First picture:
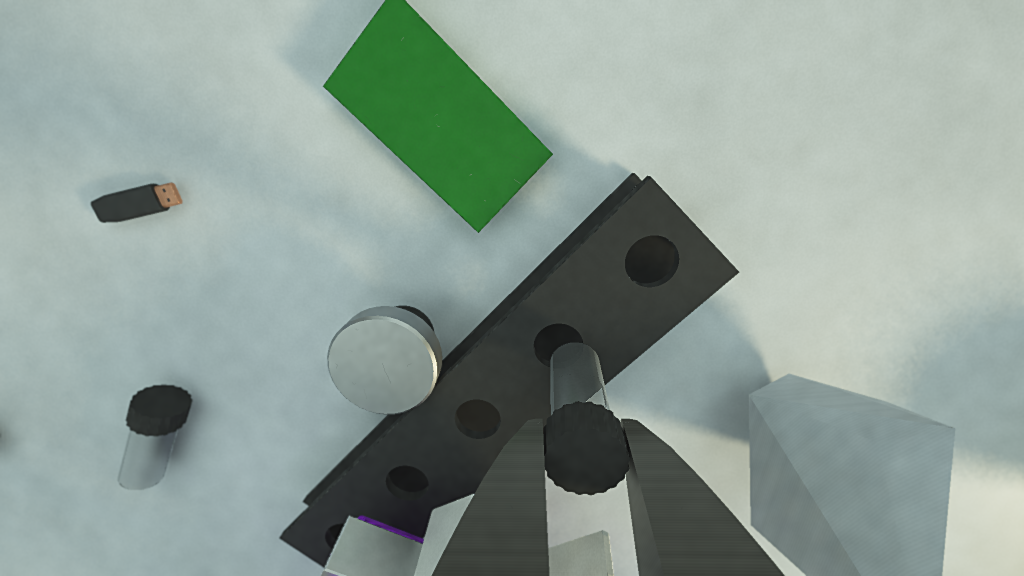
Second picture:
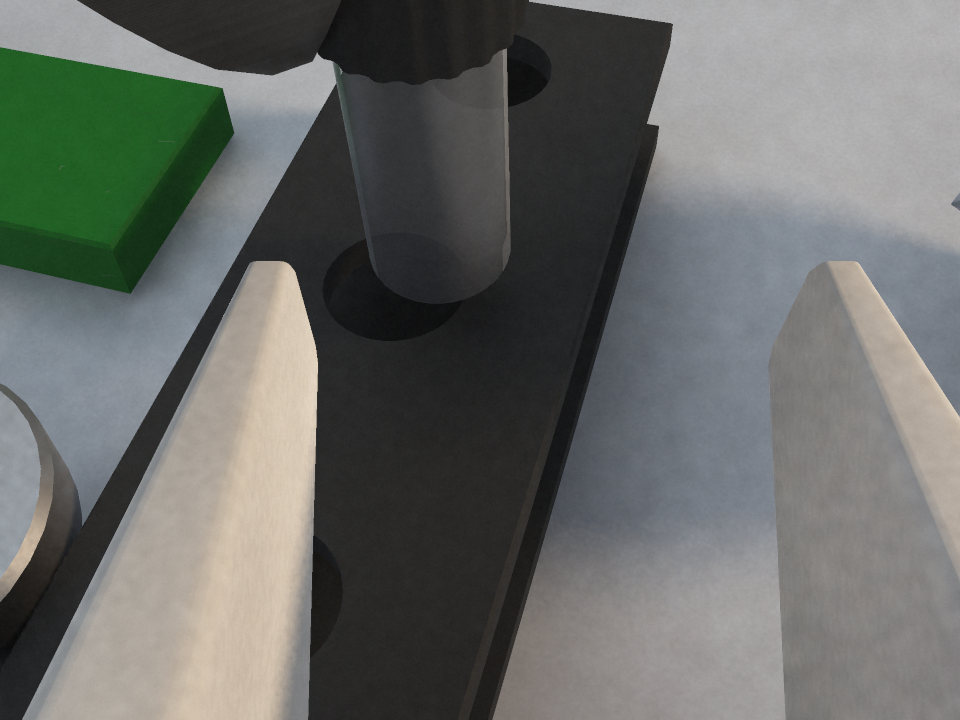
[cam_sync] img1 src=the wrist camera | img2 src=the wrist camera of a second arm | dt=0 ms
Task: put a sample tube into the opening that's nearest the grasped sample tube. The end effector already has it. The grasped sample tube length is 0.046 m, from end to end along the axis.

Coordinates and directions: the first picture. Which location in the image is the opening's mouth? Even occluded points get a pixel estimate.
(558, 346)
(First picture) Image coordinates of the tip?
(574, 362)
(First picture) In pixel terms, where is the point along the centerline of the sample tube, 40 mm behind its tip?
(584, 445)
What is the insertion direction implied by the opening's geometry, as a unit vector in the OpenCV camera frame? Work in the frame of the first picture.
[0.04, -0.31, 0.95]
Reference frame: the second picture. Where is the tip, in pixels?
(440, 251)
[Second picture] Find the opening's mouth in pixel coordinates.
(394, 284)
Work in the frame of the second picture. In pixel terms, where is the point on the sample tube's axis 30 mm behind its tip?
(419, 53)
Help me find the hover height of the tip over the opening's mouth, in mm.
6.0 mm
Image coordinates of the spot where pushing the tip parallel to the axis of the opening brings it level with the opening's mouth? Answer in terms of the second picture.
(443, 285)
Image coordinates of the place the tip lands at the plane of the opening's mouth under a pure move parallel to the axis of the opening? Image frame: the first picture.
(572, 354)
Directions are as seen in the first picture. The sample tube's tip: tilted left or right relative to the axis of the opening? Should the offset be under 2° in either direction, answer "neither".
Right
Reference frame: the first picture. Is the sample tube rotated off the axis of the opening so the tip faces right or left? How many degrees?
Right, 3.1°
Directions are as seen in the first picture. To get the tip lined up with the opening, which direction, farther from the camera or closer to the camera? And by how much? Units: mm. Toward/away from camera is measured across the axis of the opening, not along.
Closer, 4.0 mm
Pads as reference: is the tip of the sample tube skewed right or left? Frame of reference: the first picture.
Right
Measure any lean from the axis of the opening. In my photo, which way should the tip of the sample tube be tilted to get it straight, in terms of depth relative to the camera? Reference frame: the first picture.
Away from the camera
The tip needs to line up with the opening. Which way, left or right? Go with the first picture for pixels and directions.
Left
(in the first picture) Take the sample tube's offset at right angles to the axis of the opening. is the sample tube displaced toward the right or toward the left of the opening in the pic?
toward the right
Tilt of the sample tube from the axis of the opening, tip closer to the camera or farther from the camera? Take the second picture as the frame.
Farther
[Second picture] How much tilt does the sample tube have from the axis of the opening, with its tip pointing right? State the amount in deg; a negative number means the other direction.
+1.1
